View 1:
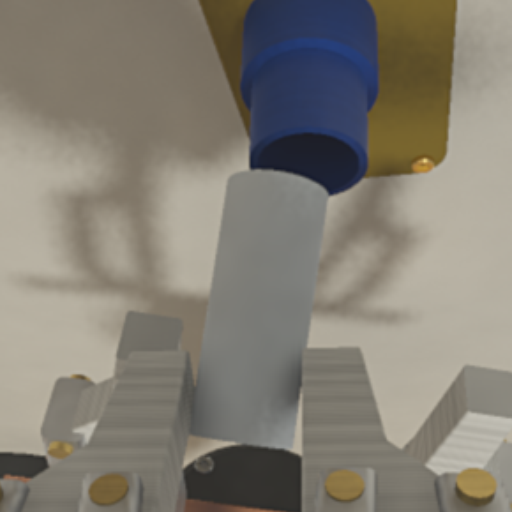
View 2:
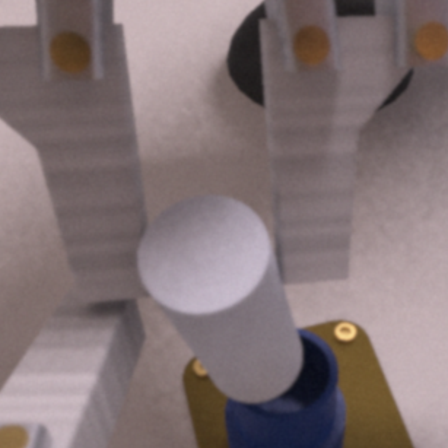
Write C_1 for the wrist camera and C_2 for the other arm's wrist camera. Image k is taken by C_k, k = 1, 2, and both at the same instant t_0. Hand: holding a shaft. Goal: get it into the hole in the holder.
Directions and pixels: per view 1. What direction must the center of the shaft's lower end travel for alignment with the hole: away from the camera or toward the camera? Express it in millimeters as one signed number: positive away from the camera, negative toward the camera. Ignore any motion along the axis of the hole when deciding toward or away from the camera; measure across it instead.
0.3
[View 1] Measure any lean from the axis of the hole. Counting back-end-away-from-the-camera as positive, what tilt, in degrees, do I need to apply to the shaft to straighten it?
-14 degrees
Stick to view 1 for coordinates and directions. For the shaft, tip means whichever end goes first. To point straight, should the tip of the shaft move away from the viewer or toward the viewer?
away
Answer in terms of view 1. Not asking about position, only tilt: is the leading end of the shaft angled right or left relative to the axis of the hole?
right
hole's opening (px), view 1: (308, 165)
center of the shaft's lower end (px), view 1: (277, 190)
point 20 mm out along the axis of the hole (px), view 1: (306, 274)
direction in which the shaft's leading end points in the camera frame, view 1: [0.14, -0.99, 0.08]
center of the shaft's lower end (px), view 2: (255, 356)
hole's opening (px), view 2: (284, 371)
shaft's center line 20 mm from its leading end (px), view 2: (234, 314)
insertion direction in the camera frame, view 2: [-0.06, 0.60, 0.80]
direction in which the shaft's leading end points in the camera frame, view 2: [0.03, 0.38, 0.92]
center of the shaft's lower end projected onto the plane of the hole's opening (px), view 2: (256, 372)
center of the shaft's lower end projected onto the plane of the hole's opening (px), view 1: (278, 163)
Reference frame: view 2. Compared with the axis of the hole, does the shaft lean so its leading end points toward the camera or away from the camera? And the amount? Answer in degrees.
14° away
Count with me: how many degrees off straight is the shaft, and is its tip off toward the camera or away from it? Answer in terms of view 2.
14 degrees, away from the camera.
